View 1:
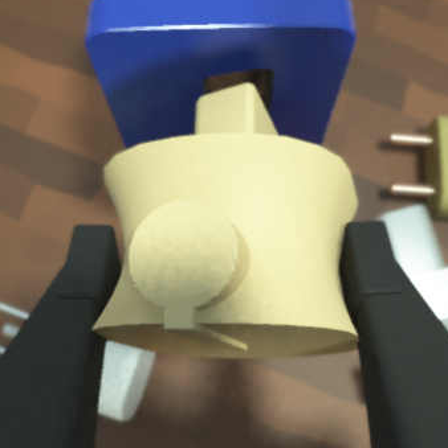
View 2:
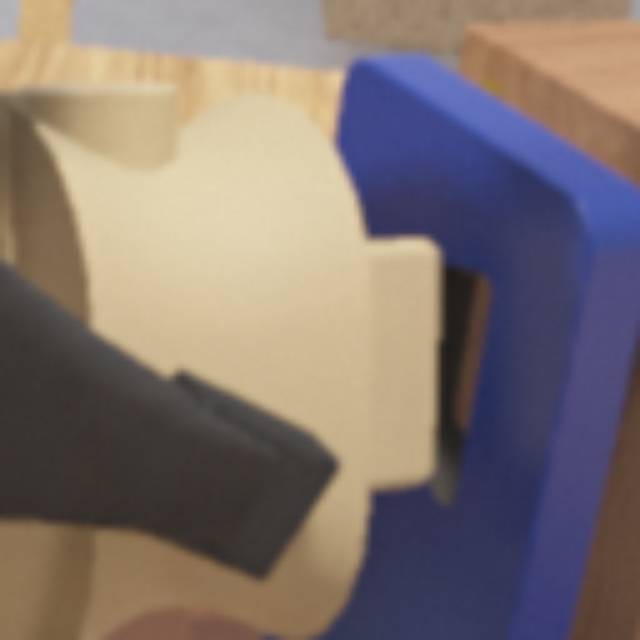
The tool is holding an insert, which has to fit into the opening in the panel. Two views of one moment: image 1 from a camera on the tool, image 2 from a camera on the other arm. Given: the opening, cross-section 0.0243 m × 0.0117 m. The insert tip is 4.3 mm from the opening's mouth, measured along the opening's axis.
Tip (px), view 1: (239, 116)
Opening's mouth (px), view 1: (237, 102)
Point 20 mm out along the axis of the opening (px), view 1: (240, 200)
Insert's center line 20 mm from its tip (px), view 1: (237, 219)
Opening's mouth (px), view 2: (438, 371)
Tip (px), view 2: (406, 354)
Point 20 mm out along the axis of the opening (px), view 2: (263, 394)
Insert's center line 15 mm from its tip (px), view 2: (271, 366)
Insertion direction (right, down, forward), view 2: [0.93, -0.15, 0.32]
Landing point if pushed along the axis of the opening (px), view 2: (442, 349)
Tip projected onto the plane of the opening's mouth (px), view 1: (238, 96)
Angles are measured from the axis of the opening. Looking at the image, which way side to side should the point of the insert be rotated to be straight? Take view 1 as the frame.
Left
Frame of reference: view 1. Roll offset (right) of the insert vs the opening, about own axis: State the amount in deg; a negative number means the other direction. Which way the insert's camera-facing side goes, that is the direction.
-16
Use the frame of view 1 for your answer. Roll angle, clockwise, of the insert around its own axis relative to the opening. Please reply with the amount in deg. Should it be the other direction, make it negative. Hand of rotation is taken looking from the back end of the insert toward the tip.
-16
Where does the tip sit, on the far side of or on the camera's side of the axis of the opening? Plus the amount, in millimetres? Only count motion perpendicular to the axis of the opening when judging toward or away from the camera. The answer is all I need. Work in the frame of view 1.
2.4 mm to the camera's side
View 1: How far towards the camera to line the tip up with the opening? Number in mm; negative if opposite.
-2.4
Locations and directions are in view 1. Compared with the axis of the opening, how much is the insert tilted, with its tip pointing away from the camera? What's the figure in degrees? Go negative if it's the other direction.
1
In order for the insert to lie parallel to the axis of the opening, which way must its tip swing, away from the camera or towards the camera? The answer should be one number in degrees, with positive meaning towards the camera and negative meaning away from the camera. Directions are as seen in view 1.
1
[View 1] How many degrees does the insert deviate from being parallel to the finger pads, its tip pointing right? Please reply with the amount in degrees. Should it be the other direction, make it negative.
2
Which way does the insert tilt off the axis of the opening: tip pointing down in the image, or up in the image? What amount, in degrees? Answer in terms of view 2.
2° down
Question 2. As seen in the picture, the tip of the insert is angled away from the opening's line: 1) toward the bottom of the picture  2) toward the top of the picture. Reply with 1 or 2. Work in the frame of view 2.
1
